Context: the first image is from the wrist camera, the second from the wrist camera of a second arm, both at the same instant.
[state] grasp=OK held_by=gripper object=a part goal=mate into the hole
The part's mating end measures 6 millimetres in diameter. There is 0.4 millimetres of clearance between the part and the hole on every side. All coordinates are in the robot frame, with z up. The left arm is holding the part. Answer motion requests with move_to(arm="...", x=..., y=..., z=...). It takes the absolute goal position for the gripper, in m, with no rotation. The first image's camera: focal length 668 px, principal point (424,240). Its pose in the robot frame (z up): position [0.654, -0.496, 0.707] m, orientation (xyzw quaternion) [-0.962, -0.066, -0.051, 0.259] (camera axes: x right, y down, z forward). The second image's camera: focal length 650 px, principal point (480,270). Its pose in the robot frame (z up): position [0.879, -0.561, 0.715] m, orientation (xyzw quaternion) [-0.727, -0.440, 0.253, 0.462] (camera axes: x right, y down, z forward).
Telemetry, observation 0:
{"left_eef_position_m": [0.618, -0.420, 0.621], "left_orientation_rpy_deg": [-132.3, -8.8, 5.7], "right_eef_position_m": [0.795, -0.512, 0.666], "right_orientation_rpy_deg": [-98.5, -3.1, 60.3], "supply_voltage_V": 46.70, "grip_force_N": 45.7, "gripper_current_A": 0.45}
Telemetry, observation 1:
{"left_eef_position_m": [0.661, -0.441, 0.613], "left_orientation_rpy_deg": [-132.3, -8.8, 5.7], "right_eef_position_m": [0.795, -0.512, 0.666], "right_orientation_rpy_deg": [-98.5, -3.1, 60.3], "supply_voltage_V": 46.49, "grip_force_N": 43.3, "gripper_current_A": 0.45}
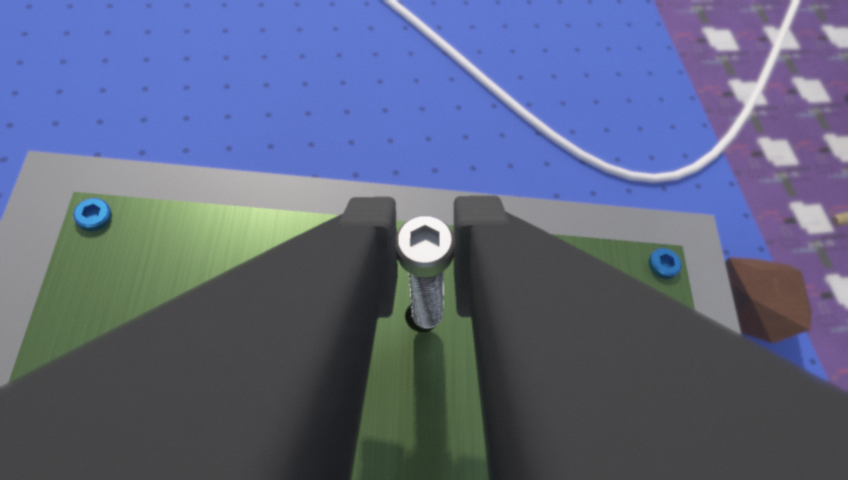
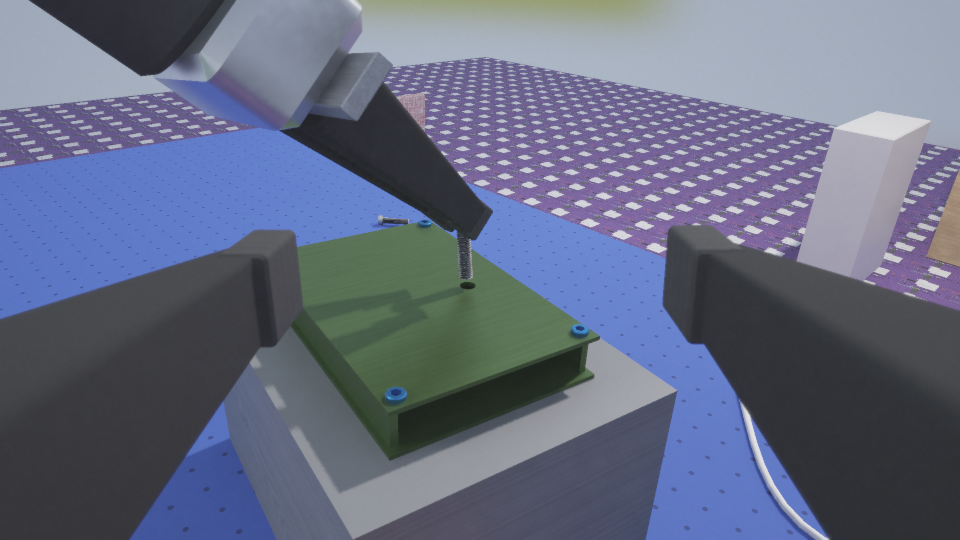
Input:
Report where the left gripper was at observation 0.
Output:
[0.618, -0.420, 0.621]
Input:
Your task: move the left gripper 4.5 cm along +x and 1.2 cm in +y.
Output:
move_to(arm="left", x=0.706, y=-0.429, z=0.613)
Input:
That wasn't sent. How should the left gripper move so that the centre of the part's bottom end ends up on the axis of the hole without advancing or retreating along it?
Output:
move_to(arm="left", x=0.660, y=-0.440, z=0.613)
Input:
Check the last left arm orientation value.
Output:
[-132.3, -8.8, 5.7]
